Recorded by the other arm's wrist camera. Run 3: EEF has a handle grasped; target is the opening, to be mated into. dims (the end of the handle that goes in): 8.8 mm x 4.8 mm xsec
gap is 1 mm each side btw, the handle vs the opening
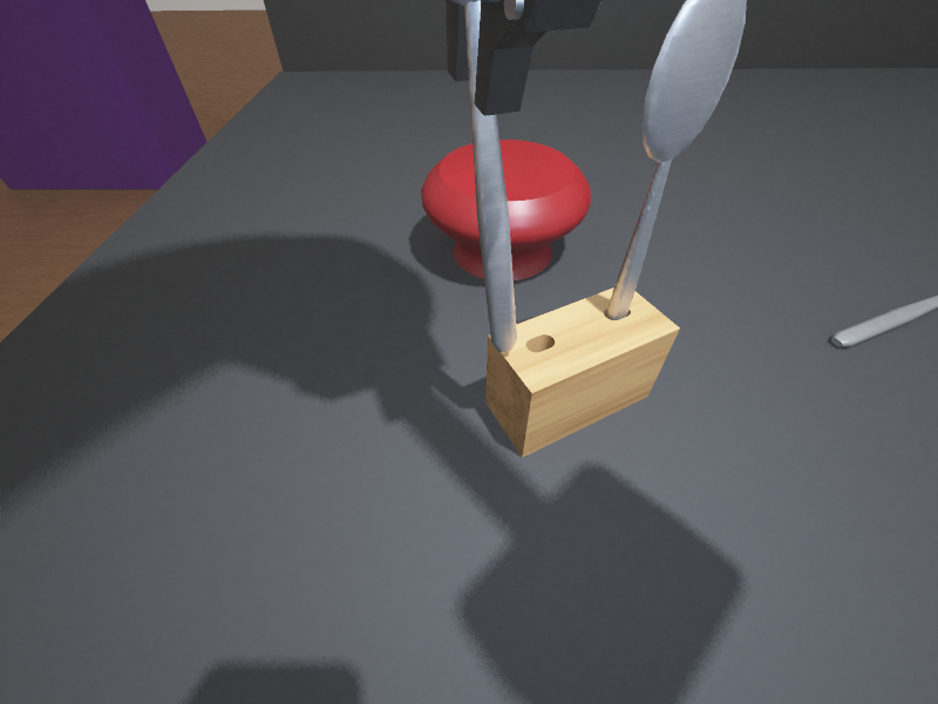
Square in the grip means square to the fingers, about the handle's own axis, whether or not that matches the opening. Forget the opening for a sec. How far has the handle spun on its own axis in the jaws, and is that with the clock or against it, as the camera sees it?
12 degrees with the clock

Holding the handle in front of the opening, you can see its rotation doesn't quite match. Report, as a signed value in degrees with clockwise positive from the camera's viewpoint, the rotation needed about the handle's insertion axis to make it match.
-18 degrees

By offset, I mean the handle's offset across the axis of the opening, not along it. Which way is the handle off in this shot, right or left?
It's off to the left.

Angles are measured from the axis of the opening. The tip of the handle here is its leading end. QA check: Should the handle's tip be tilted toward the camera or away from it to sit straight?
The tip should be tilted 8° away from the camera.

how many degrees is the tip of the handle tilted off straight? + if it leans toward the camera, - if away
+8°

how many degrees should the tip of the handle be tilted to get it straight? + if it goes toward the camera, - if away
-8°

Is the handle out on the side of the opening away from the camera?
No

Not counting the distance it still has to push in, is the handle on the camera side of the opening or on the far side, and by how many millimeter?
On the camera side, 8 mm.

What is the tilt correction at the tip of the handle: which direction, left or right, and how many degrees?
Left, 8°

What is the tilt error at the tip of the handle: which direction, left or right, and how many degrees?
Right, 8°

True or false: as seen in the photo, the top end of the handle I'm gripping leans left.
True
